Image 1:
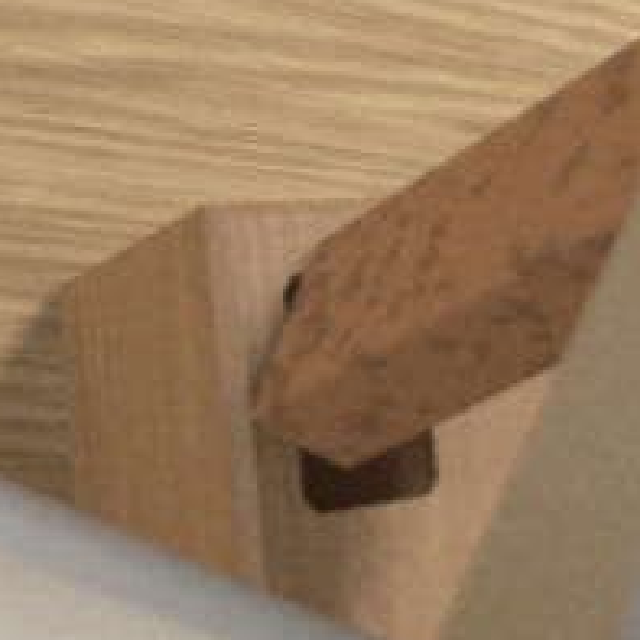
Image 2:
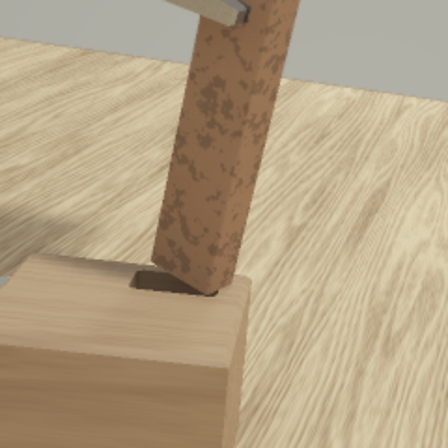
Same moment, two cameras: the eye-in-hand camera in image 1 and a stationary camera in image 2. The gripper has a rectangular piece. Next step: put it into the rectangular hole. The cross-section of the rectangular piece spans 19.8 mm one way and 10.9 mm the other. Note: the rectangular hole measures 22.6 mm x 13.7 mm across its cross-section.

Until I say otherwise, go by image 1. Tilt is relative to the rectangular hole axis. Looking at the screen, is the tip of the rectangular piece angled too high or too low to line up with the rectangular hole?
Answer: Too low
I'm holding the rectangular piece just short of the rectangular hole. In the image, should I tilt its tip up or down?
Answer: Up
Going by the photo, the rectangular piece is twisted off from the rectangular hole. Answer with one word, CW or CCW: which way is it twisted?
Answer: CW
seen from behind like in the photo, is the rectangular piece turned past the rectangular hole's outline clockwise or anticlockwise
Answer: clockwise
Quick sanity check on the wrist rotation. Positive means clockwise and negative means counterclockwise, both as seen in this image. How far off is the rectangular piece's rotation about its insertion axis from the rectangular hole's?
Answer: 31°
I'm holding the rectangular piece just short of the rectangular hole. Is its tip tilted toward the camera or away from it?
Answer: Toward the camera.
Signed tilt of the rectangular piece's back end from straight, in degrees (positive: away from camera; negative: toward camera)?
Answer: +10°
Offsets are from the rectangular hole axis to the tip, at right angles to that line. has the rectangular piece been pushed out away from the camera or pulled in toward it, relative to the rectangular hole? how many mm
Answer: pulled in toward the camera, 2.6 mm
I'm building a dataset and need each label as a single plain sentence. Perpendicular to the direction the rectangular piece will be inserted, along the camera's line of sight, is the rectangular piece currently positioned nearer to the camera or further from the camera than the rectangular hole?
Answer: It is positioned nearer to the camera.
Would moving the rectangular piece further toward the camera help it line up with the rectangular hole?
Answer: No
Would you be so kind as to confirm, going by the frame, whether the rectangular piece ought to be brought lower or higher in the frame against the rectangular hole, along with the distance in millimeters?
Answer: Lower, 3.9 mm
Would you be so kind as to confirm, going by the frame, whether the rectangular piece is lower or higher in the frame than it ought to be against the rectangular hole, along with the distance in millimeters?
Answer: Higher, 3.9 mm
